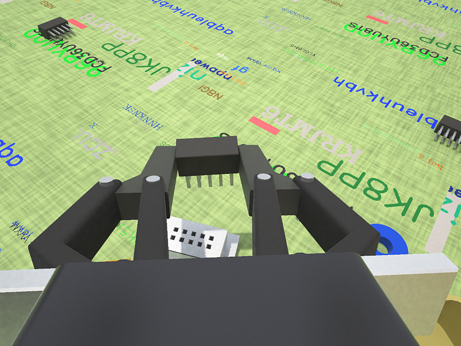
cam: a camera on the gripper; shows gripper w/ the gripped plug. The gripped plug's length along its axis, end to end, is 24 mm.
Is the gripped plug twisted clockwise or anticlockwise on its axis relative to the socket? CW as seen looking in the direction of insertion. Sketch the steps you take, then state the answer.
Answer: Across its lower end, its midline runs from (187, 182) to (232, 180)
Matched to the socket, that would run from (188, 177) to (232, 185)
So it's rolled about 17° anticlockwise
Answer: Anticlockwise
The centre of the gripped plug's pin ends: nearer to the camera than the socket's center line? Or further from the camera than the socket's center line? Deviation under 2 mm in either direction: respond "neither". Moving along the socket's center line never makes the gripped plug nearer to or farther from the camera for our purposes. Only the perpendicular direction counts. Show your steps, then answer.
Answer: Lower end at (210, 181), socket at (192, 237)
Gap along the axis ≈ 35.6 mm
Pushed straight in, it lands at (210, 219)
Its miss has a component of 17.3 px further from the camera
Scale that way ≈ 1.59 px/mm
Offset = 17.3 / 1.59 = 10.9 mm
Answer: Further
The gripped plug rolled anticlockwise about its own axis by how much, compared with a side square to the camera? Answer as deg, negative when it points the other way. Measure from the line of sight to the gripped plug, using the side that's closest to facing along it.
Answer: -3
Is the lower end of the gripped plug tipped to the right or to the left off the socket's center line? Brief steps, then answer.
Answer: Lower end at (210, 181)
20 mm back along its center line: (207, 153)
If it were straight, that would be at (210, 153)
The difference has a component of 2.8 px to the left
At about 2.3 px/mm, that's 2.8 / 2.3 = 1.2 mm
Its back end leans asin(1.2 / 20) = 3° that way, so its lower end points to the right
Answer: Right
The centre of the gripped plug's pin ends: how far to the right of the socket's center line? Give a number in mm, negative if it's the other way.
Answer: +10.5
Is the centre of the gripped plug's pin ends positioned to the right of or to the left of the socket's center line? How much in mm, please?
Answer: Right, 10.5 mm
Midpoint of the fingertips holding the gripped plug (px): (207, 156)
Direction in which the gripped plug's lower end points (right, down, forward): [0.01, 0.64, 0.77]
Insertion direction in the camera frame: [-0.05, 0.63, 0.78]
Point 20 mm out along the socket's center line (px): (190, 218)
